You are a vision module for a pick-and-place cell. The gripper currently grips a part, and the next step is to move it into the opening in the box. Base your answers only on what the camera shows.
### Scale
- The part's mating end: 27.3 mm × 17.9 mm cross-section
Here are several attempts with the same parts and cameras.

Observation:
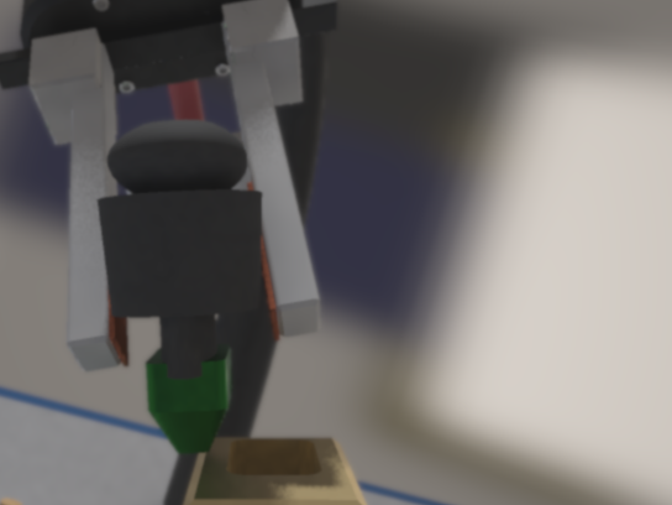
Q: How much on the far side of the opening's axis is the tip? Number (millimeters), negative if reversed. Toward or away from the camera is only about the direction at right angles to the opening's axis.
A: 2.4

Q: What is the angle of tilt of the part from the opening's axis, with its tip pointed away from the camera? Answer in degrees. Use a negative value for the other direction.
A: 0.9

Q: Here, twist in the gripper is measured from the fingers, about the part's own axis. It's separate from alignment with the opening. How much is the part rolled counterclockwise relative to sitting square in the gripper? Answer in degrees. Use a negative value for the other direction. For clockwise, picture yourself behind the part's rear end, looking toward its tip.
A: -0.7

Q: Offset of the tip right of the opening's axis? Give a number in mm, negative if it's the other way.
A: -18.3

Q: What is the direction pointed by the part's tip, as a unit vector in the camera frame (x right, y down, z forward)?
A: [0.05, 1.00, 0.04]

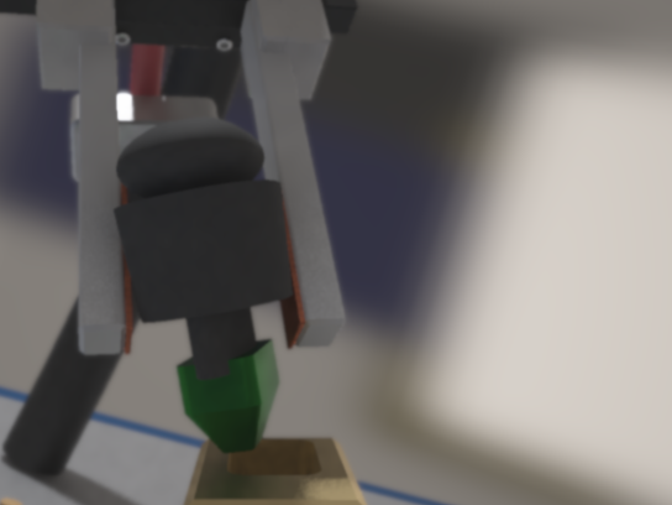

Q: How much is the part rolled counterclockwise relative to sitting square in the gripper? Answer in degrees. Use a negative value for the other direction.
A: -25.1

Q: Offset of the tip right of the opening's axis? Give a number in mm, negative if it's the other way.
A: -7.0

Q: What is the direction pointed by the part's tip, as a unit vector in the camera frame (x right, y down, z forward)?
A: [0.17, 0.98, 0.02]

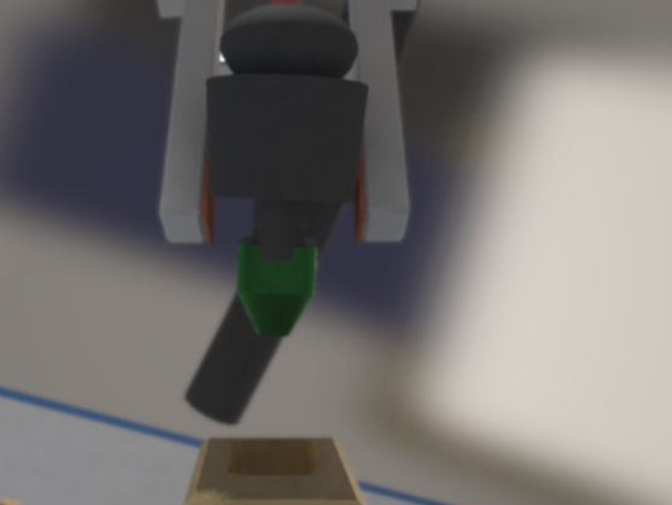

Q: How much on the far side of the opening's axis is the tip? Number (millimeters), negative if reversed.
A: 9.5

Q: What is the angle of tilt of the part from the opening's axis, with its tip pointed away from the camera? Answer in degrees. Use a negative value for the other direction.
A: 6.2

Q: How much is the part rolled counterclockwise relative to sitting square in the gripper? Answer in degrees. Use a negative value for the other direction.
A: -0.2

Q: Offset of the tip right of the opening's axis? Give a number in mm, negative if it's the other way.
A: 0.4

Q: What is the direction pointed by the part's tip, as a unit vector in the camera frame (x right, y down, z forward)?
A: [-0.05, 0.99, 0.13]

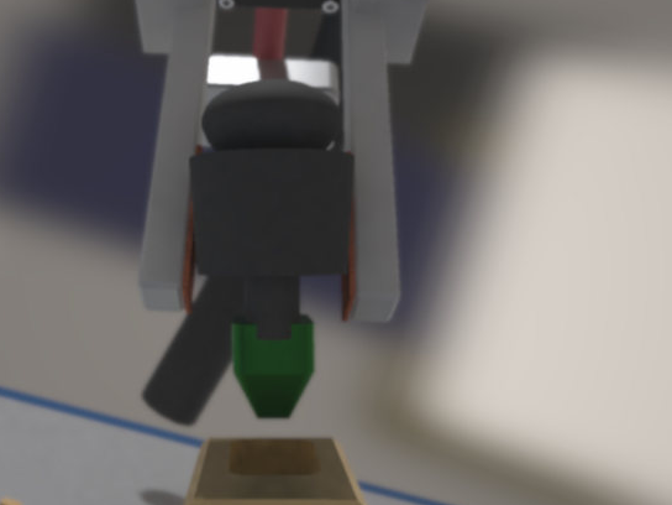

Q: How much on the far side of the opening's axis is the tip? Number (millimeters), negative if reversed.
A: 0.0

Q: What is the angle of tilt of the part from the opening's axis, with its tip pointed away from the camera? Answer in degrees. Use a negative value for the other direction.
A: 0.3

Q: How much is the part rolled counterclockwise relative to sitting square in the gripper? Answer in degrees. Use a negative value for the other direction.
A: 0.0

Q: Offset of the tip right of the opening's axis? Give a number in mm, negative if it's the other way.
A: 0.0

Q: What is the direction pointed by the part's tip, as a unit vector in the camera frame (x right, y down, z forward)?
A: [0.01, 1.00, 0.02]

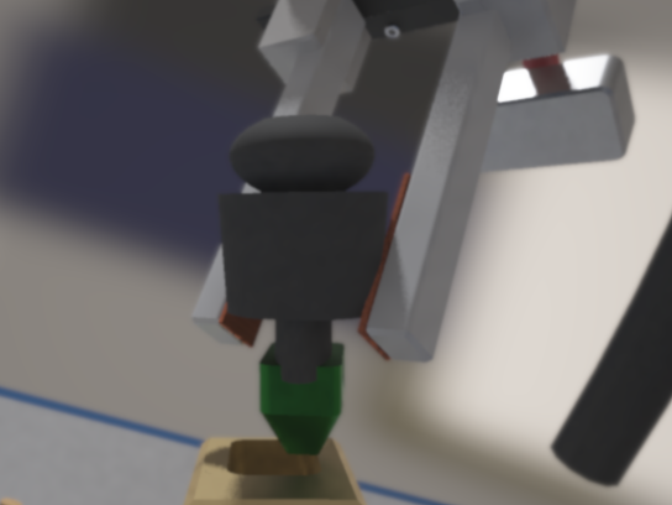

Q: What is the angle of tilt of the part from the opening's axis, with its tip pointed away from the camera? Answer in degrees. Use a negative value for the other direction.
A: 4.3

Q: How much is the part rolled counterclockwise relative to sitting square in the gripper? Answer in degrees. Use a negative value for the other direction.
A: 30.8

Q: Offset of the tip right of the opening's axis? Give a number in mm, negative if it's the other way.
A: 7.3

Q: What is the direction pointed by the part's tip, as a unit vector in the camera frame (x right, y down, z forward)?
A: [0.01, 1.00, 0.09]

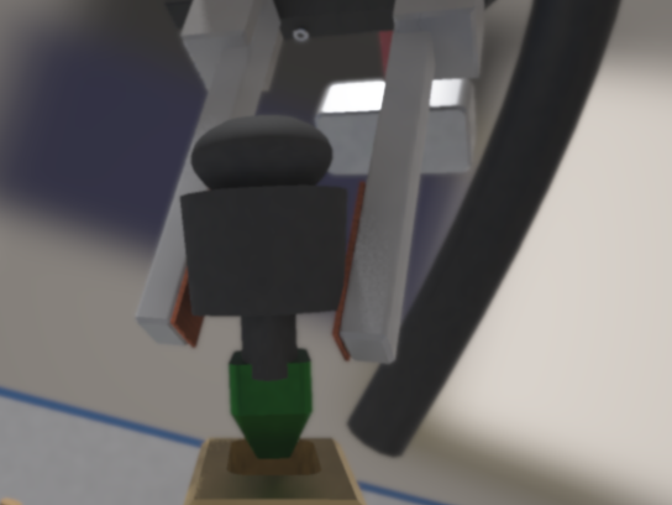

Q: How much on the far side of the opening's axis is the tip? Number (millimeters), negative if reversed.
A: -3.2

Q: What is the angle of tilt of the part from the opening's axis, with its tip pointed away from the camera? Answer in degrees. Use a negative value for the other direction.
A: -0.6

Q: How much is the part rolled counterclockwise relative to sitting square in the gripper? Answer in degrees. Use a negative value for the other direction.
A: 19.9

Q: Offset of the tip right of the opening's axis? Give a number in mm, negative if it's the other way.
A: 0.1

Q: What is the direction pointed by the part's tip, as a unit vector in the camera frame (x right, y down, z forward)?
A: [0.04, 1.00, 0.01]
